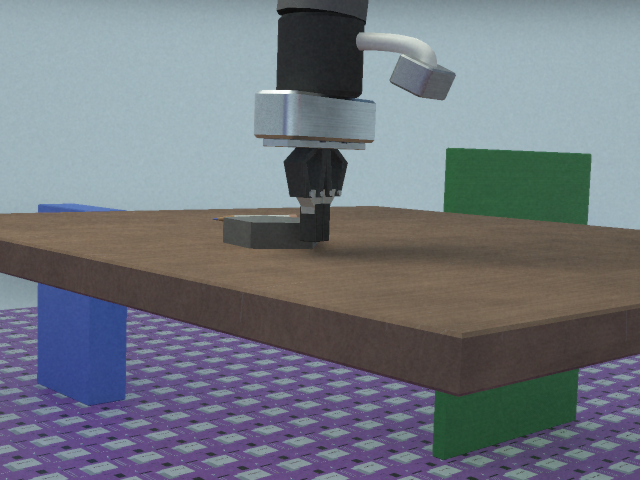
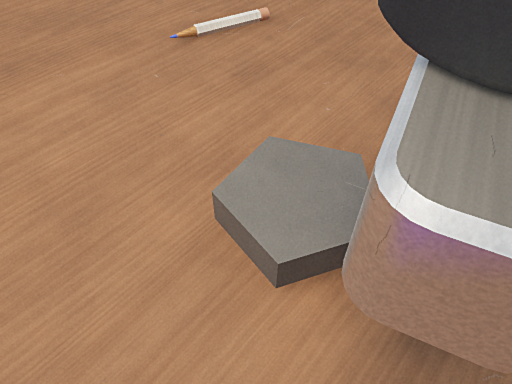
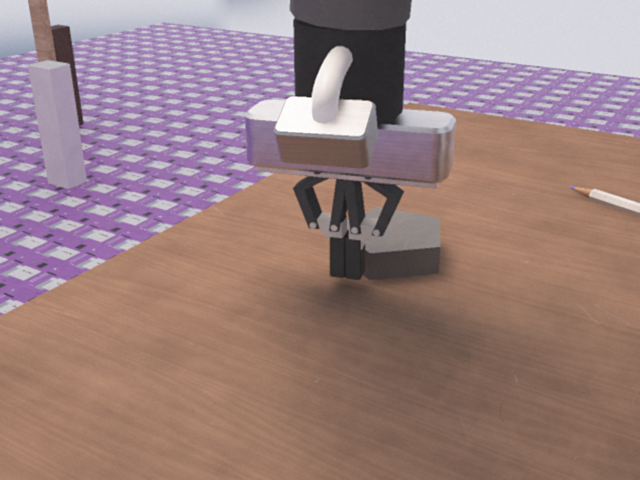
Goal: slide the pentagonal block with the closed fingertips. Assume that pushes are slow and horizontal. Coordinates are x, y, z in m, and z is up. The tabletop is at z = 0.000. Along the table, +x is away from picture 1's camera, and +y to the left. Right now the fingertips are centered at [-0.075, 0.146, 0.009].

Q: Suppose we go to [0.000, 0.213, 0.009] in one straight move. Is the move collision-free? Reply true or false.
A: false
